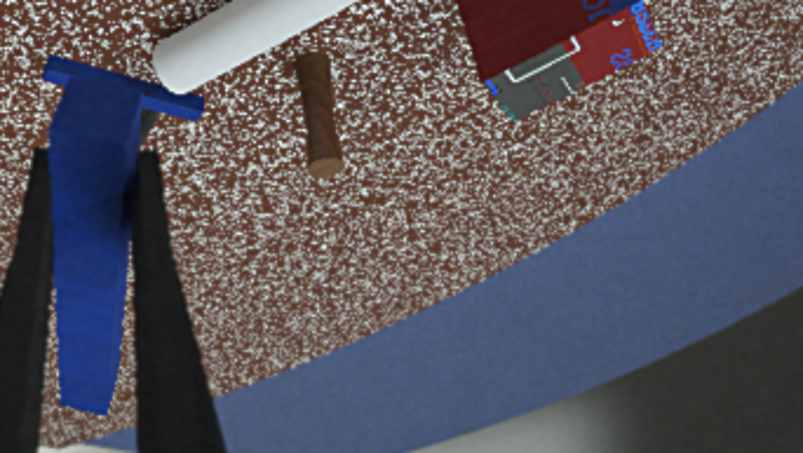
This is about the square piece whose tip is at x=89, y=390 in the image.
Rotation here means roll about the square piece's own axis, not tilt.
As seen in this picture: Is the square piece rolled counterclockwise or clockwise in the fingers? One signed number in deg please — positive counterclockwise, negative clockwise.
-14
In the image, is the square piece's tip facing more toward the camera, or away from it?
away
